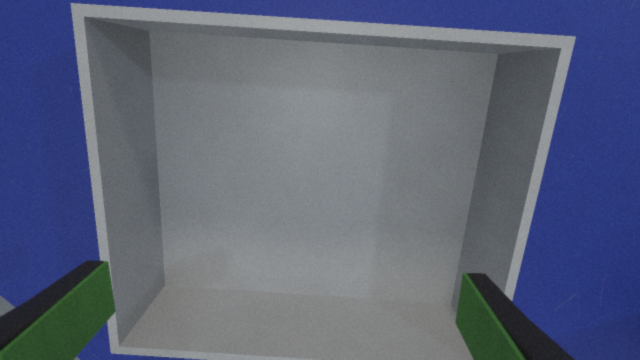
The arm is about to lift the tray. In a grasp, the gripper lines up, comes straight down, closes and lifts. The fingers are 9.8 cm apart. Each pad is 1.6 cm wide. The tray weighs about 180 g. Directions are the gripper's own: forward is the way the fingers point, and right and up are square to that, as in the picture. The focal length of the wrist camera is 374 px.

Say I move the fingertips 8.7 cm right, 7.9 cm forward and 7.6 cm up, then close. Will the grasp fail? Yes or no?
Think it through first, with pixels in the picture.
Open fingertips: (394, 33) and (626, 40)
Their height above the table: 1.8 cm
Way in: a finger hits the tray at (411, 25).
Answer: Yes

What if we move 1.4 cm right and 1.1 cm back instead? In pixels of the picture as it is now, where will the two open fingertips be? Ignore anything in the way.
(142, 311) and (526, 324)

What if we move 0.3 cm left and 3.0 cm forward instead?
(151, 239) and (423, 248)

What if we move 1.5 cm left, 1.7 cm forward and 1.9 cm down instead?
(104, 306) and (390, 315)
